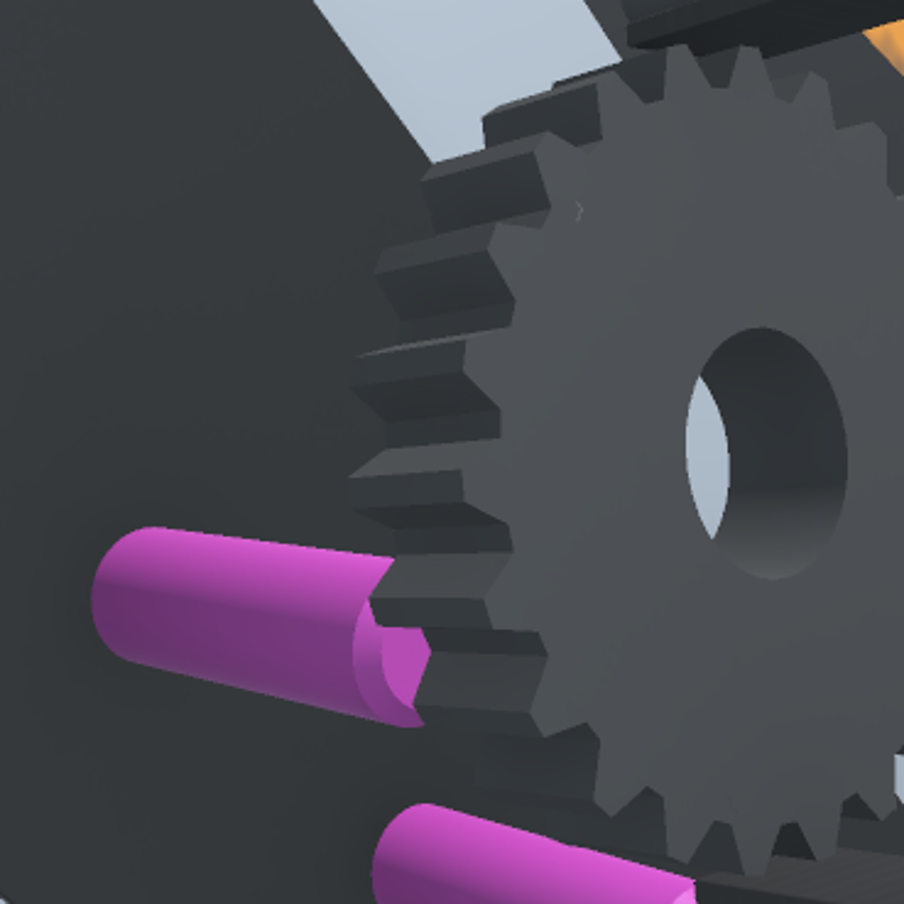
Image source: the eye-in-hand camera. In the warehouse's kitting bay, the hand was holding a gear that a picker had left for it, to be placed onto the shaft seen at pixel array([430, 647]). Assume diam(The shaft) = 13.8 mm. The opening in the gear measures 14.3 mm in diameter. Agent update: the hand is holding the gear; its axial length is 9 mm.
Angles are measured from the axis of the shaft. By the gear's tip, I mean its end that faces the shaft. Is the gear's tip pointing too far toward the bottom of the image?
Yes

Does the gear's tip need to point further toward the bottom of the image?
No

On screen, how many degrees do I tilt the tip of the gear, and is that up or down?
5.5°, up

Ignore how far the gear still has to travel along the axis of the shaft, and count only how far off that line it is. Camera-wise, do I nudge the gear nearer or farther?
farther

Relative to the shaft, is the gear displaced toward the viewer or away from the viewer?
Toward the viewer

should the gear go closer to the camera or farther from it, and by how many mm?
farther from the camera, 17.7 mm

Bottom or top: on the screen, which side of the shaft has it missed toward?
top

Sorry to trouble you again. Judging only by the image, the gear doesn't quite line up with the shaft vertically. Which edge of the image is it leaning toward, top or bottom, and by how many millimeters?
Top, 14.8 mm
